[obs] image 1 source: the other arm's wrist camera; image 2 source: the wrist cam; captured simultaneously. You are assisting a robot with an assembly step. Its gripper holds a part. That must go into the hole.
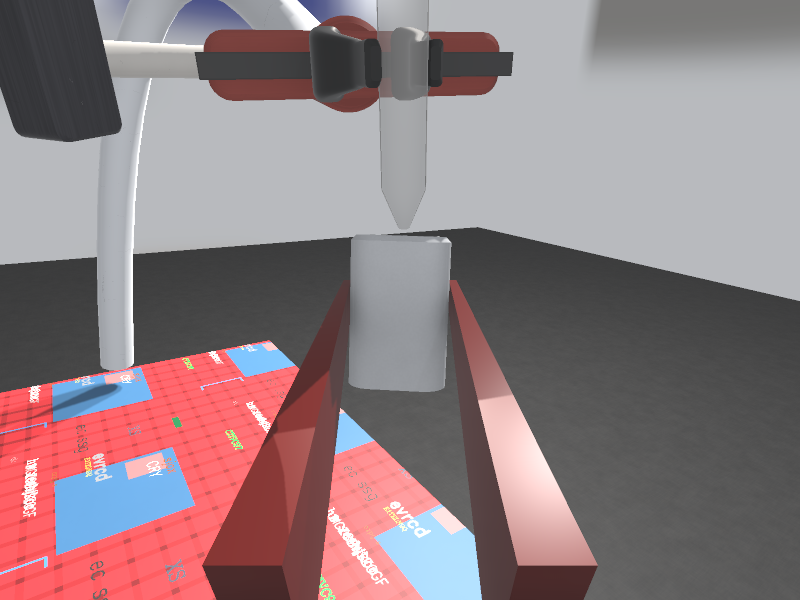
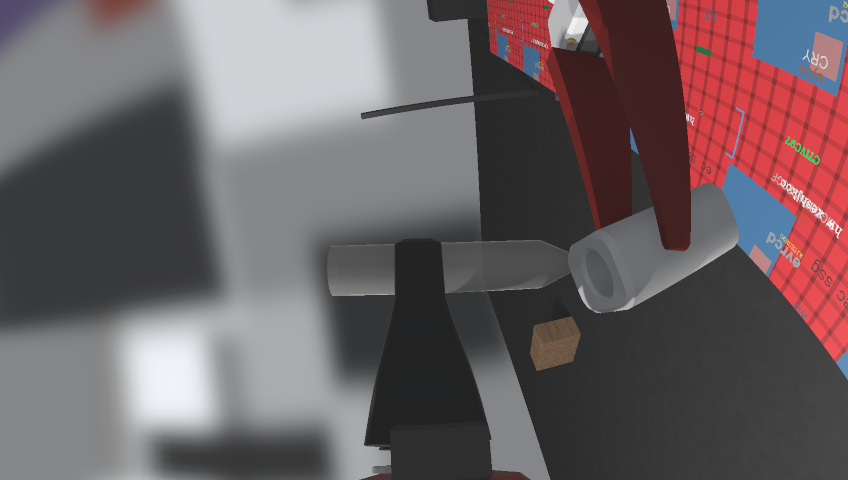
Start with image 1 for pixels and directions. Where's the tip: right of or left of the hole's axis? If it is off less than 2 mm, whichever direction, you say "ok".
Right
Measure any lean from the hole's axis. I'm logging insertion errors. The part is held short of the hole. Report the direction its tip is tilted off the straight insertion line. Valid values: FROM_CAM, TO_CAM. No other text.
FROM_CAM
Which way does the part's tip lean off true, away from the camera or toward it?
Away
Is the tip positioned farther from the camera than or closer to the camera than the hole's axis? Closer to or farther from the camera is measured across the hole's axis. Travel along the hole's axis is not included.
Closer
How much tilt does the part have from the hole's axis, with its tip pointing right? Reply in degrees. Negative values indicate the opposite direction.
2.1
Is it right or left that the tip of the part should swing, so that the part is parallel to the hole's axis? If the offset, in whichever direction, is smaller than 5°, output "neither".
neither
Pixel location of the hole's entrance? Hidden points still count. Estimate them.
(396, 235)
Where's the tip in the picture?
(403, 227)
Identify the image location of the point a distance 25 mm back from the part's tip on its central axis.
(403, 153)
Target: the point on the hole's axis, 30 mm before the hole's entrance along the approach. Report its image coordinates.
(398, 149)
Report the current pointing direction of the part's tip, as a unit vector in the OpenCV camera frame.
[0.01, 0.90, 0.44]
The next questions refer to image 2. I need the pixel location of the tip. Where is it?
(578, 262)
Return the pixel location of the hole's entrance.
(596, 275)
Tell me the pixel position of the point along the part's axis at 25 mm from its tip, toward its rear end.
(504, 265)
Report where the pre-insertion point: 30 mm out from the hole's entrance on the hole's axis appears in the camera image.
(512, 312)
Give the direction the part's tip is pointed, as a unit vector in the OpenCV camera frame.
[1.00, -0.03, 0.05]
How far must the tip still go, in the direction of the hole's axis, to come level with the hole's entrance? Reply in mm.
3 mm
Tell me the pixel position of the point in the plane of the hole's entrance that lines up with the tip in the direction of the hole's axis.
(585, 259)
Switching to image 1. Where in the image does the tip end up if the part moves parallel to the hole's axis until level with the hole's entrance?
(403, 235)
